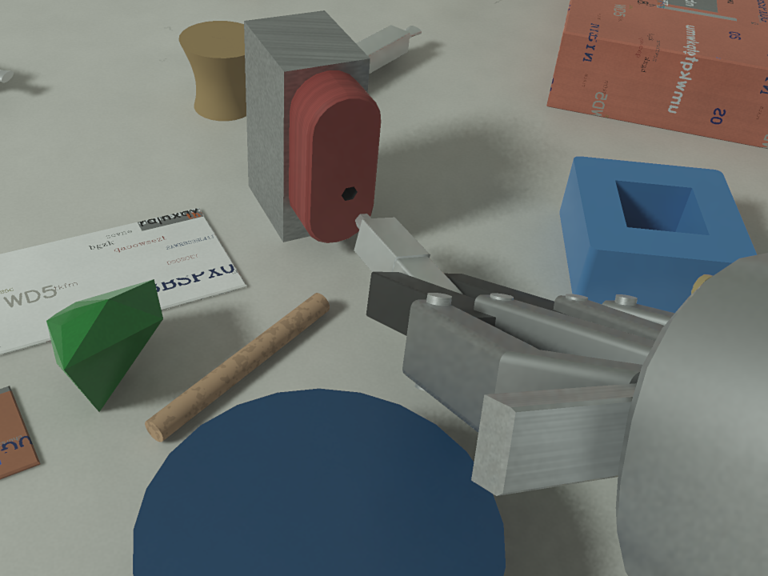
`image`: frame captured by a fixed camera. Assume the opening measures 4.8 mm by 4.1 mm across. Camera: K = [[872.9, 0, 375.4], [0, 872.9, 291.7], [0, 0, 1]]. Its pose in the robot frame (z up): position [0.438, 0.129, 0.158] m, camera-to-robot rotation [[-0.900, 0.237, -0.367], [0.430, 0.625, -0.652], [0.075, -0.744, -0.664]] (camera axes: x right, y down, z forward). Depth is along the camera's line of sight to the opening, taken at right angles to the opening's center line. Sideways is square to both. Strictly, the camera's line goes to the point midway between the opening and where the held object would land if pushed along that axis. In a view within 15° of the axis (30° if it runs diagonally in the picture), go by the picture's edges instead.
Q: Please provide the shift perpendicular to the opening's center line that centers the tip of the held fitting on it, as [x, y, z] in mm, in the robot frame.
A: [-0.6, 0.0, 1.8]

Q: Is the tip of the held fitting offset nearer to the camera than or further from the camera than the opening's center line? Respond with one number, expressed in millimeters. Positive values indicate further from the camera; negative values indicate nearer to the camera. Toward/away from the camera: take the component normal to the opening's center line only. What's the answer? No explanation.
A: +1.3

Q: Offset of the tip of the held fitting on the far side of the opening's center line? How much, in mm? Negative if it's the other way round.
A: +1.3

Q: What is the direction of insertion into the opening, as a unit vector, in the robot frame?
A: [0.00, -1.00, 0.00]

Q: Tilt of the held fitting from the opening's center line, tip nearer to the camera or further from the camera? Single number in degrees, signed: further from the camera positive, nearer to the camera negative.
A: +2

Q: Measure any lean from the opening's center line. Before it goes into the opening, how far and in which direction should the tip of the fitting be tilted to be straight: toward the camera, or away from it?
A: 2° toward the camera

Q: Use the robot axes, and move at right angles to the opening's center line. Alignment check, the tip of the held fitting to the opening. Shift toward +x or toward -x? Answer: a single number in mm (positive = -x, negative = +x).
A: +0.6

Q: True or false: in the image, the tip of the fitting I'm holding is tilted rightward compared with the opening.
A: False

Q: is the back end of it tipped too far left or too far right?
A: right

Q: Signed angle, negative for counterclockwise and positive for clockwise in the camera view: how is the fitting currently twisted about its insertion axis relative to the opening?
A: 12°

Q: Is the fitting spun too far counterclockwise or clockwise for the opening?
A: Clockwise

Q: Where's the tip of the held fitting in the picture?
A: [361, 219]

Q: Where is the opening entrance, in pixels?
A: [349, 193]

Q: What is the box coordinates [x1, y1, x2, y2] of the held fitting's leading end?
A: [354, 213, 368, 226]

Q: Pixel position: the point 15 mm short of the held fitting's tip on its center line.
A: [389, 250]

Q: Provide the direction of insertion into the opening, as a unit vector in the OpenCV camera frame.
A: [-0.43, -0.62, 0.65]

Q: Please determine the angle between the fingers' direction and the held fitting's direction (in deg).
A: 22

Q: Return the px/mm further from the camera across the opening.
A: 2.8

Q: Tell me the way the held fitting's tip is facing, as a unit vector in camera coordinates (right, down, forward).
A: [-0.47, -0.57, 0.68]

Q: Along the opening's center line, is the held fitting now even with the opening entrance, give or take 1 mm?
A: no

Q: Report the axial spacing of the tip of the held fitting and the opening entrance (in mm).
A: 9.3

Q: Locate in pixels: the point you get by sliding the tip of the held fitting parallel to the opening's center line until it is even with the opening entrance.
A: [347, 199]
